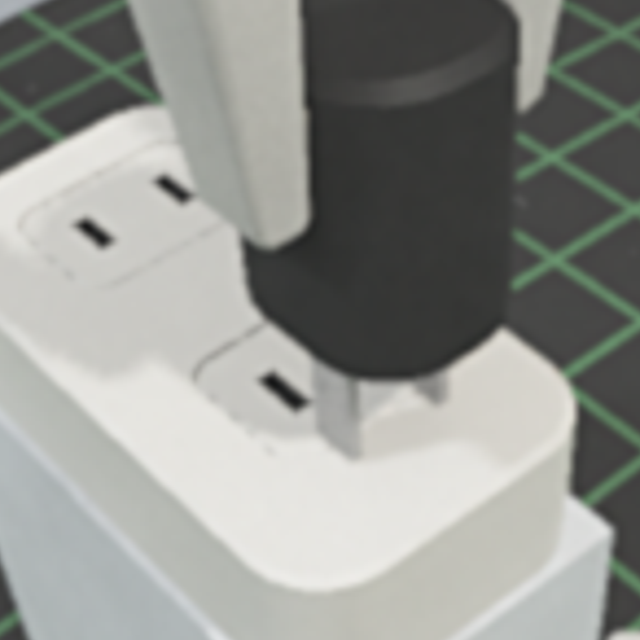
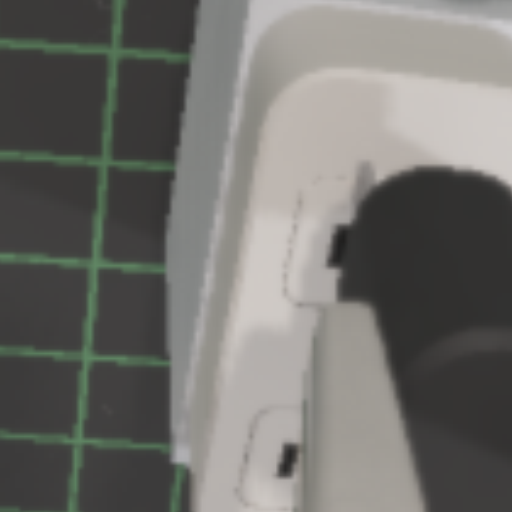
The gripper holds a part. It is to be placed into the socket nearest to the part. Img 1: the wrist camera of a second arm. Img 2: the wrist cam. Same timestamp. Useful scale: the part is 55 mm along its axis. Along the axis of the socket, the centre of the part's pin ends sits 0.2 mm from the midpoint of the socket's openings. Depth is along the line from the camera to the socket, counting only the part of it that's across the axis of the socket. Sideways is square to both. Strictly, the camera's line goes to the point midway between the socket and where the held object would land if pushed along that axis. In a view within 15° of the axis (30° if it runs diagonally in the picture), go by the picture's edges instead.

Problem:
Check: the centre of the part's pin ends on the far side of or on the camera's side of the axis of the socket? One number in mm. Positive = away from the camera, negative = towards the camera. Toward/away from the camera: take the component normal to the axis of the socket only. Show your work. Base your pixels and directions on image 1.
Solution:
Image 1: leading end at (383, 418), socket at (326, 364)
Image 2: leading end at (405, 184), socket at (382, 251)
Let g be the gap along the axis, d the offset away from image 1's camera, and s the offset to the right in image 1
s ≈ 6.0 mm
In image 1 it looks -6.6 mm out along the axis: 0.71 g + 0.7 d - 0.02 s = -6.6
In image 2 it looks 5.5 mm across the axis (right is positive): -0.89 d - 0.46 s = 5.5
Solving: g = 0.0 mm, d = -9.3 mm
So: -9.3
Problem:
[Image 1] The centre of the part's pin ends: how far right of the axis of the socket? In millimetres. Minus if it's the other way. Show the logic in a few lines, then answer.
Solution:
Leading end at (383, 418), socket at (326, 364)
Gap along the axis ≈ 0.2 mm
Pushed straight in, it lands at (383, 419)
Its miss has a component of 52.8 px right
Scale that way ≈ 8.73 px/mm
Offset = 52.8 / 8.73 = 6.0 mm
So: 6.0
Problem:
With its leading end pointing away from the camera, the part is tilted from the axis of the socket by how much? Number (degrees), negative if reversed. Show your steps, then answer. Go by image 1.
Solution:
Leading end at (383, 418)
50 mm back along its center line: (366, 45)
If it were straight, that would be at (366, 45)
The difference has a component of 0.0 px away from the camera
At about 5.93 px/mm, that's 0.0 / 5.93 = 0.0 mm
Its rear end leans asin(0.0 / 50) = 0° that way
So: 0
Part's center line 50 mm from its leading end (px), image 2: (479, 417)
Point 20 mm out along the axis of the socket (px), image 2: (405, 334)
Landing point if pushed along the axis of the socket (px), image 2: (405, 184)
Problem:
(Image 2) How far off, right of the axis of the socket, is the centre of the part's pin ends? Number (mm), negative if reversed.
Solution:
5.8
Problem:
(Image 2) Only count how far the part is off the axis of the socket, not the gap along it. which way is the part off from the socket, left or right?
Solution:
right
